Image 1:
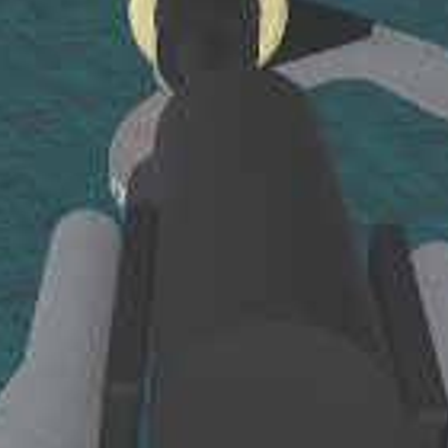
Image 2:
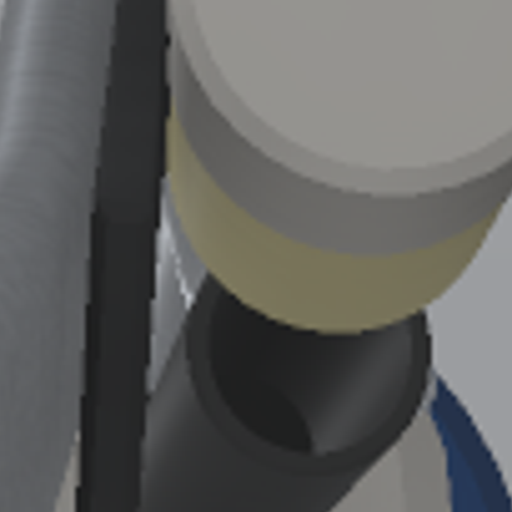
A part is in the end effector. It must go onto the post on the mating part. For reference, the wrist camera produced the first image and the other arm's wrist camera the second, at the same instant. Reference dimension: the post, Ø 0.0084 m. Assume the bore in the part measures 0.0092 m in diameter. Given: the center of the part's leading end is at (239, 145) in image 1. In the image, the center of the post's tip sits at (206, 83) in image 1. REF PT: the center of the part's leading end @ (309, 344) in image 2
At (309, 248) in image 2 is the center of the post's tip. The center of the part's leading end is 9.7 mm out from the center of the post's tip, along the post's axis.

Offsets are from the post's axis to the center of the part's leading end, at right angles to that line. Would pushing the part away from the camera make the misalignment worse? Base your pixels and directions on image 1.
Yes
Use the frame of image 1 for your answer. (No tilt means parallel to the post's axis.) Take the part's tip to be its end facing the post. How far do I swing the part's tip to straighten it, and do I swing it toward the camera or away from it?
4°, toward the camera
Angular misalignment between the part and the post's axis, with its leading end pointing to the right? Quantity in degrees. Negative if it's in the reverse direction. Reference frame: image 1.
-2
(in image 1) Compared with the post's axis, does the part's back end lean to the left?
No
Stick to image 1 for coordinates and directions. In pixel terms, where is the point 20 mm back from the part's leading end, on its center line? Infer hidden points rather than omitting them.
(254, 256)
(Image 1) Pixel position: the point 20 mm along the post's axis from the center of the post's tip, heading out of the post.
(203, 193)
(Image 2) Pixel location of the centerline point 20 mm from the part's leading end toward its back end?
(263, 415)
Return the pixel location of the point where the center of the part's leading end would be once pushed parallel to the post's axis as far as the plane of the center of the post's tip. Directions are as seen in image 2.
(322, 307)
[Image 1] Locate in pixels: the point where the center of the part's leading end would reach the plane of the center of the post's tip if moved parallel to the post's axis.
(238, 96)
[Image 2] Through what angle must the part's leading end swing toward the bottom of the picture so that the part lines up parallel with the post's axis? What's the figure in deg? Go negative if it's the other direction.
1
